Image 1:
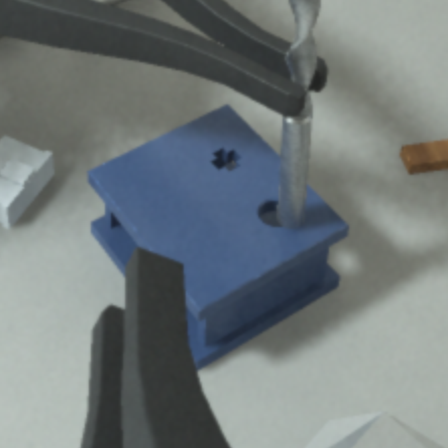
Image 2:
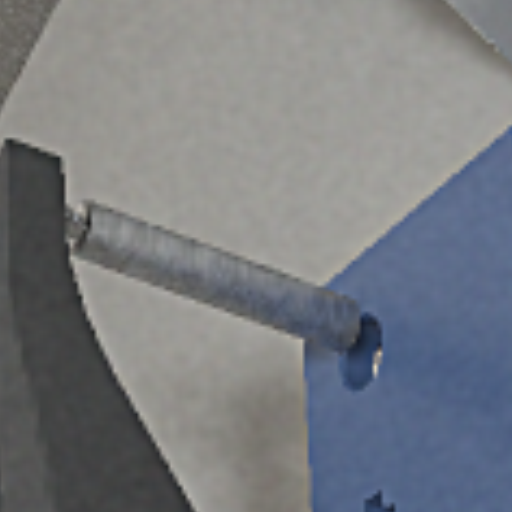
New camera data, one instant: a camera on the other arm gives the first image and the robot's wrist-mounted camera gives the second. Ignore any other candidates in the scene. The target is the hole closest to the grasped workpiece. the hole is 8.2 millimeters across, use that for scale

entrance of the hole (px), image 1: (276, 212)
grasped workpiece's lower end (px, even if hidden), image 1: (290, 219)
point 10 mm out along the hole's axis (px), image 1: (279, 185)
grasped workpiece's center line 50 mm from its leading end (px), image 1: (300, 71)
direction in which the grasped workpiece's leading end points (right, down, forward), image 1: [0.05, 0.77, 0.64]
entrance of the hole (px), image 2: (360, 352)
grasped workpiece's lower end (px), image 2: (349, 326)
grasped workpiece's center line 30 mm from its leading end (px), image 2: (131, 246)
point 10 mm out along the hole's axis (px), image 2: (286, 325)
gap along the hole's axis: 0.3 mm
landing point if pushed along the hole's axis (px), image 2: (350, 327)
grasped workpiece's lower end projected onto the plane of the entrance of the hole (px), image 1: (290, 220)

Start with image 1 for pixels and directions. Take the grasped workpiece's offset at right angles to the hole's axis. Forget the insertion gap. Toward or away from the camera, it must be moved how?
Away from the camera

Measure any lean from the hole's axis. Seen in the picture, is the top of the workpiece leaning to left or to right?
left

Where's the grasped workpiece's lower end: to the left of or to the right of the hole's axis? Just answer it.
right

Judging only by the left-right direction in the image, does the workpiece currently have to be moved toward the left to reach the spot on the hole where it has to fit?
Yes

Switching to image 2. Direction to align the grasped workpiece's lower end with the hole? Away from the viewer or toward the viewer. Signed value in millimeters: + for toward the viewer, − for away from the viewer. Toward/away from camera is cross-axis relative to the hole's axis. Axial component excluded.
3.4
